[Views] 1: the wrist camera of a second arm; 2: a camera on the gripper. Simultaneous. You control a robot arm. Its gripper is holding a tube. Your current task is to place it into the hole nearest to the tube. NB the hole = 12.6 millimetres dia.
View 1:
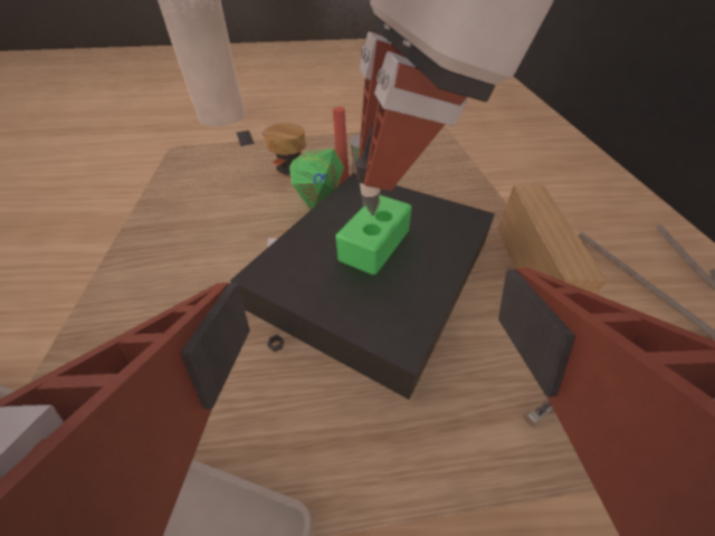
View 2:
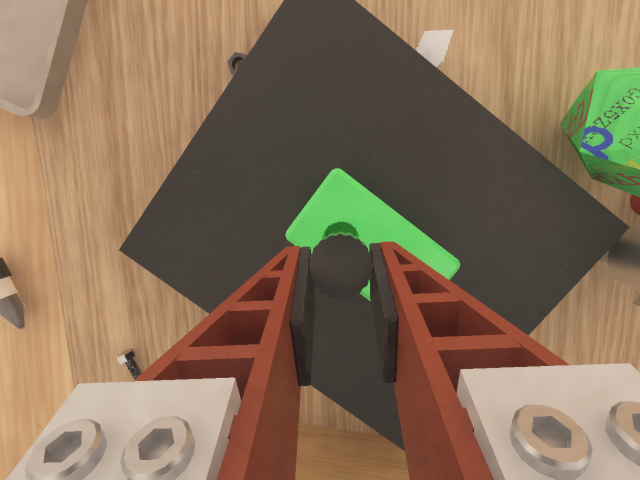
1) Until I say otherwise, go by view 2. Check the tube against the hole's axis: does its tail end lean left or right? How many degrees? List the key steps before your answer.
Leading end at [342, 248]
30 mm back along its center line: [341, 261]
If it were straight, that would be at [344, 275]
The difference has a component of 3.2 px left
At about 4.3 px/mm, that's 3.2 / 4.3 = 0.7 mm
Its tail end leans asin(0.7 / 30) = 1° that way, so its leading end points right
=> 1° left
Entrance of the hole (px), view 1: [372, 229]
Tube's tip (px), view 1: [373, 215]
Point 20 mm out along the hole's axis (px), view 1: [372, 204]
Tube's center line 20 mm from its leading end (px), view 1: [370, 189]
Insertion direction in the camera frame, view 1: [0.02, 0.70, 0.72]
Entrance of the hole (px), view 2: [341, 240]
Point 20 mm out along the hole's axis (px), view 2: [342, 252]
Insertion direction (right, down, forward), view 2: [0.03, -0.17, 0.98]
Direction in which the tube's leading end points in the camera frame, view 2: [0.05, -0.07, 1.00]
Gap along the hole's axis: 11.2 mm
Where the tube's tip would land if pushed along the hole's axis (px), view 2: [341, 241]
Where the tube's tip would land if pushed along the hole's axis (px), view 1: [373, 229]
